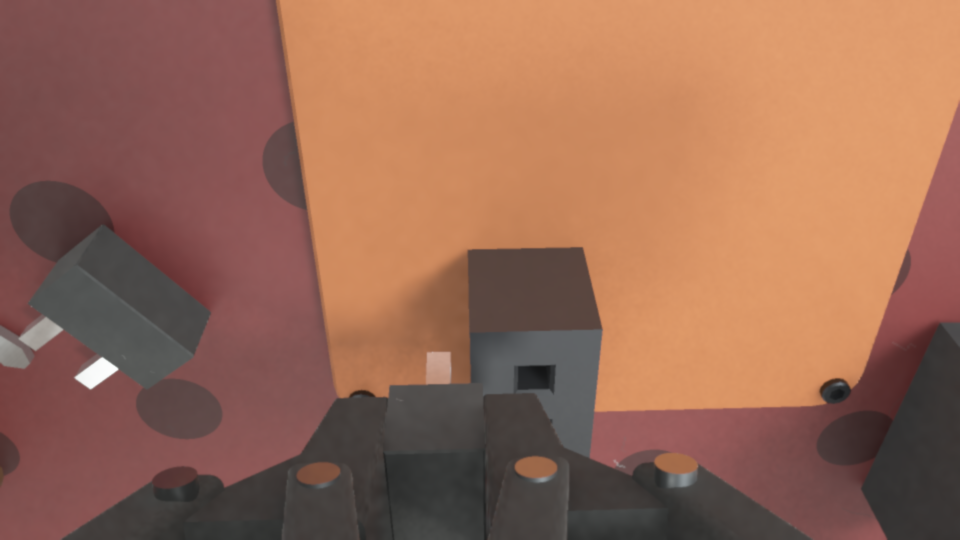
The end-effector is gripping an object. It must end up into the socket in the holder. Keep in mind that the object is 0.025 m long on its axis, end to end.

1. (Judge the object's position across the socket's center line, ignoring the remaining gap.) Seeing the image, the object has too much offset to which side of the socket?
The left
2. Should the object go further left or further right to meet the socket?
right
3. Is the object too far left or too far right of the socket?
left
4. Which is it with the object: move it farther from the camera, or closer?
Move it farther from the camera, 5.3 mm.
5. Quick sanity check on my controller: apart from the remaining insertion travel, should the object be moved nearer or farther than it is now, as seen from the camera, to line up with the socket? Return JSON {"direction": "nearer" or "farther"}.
{"direction": "farther"}
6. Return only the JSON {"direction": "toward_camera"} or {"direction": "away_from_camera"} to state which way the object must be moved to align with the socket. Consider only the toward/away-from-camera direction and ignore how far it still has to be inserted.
{"direction": "away_from_camera"}
